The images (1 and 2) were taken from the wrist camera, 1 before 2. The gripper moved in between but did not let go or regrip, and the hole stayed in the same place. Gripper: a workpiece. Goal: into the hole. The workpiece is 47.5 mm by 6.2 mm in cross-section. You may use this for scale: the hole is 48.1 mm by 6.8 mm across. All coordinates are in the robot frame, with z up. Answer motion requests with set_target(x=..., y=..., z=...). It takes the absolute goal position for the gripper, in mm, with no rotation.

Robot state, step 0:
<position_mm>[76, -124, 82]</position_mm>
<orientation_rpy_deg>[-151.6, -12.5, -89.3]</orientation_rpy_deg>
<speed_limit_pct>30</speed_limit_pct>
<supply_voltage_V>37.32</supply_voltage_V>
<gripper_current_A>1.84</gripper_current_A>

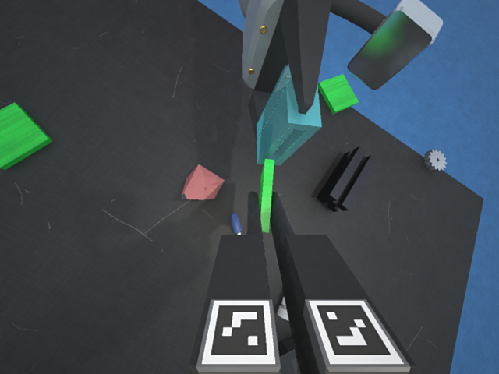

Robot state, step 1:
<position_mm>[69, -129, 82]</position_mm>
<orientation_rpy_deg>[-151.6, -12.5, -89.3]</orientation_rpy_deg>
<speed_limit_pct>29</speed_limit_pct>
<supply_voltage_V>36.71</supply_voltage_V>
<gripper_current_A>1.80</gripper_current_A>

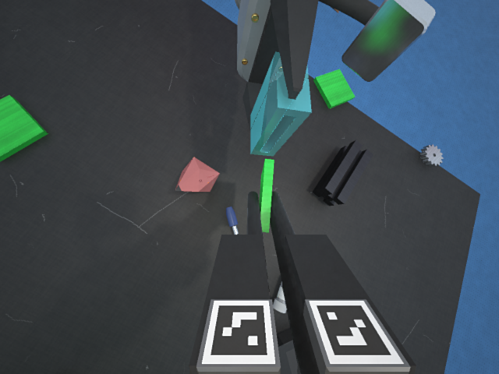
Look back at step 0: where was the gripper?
[76, -124, 82]
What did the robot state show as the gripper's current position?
[69, -129, 82]
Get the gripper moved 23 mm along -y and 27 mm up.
set_target(x=69, y=-152, z=109)
